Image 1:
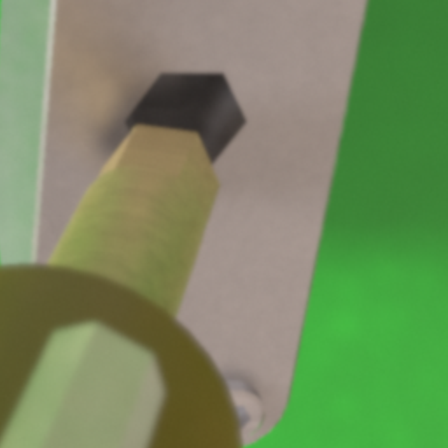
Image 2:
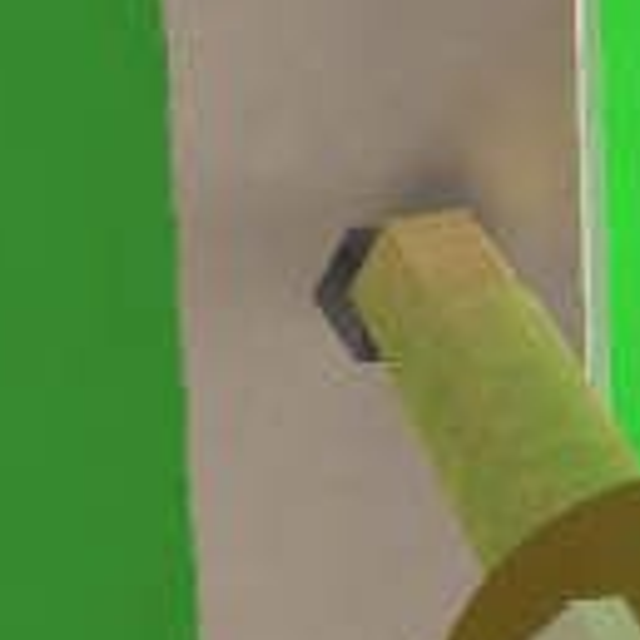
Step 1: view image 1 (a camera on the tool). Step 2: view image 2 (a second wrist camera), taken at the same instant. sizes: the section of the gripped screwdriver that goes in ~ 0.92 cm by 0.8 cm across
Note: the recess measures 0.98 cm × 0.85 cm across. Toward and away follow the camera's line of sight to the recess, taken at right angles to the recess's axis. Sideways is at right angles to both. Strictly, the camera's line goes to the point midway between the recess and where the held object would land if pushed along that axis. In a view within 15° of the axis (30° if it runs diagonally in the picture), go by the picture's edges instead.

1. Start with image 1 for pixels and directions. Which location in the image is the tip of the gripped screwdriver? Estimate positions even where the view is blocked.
(162, 173)
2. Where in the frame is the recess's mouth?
(185, 121)
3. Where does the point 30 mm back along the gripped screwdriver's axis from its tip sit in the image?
(84, 352)
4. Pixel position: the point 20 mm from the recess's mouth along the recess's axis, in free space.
(238, 253)
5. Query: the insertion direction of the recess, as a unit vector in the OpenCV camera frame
[0.00, -0.55, 0.84]
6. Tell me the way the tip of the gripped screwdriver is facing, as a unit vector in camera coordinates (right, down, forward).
[0.33, -0.43, 0.84]
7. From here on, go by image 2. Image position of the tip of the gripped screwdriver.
(425, 273)
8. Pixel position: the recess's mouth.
(395, 294)
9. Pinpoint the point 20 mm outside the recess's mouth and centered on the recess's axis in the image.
(360, 451)
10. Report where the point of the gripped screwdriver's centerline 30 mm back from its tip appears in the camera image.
(587, 562)
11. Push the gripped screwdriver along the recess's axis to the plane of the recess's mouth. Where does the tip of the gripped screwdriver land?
(430, 248)
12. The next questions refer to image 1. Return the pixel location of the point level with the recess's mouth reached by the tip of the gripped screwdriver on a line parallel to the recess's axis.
(154, 152)
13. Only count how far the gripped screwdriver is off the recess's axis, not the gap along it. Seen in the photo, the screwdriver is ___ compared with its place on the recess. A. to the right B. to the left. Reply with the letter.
B
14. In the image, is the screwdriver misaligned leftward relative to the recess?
Yes
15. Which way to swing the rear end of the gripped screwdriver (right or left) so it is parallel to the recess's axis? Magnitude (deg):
right, 15°
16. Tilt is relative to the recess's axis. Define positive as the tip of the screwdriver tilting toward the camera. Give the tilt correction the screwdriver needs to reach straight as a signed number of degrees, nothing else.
13
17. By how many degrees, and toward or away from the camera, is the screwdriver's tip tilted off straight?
13 degrees, away from the camera.
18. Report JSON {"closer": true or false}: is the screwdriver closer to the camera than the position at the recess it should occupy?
{"closer": false}
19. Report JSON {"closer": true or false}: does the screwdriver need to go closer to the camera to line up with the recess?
{"closer": true}
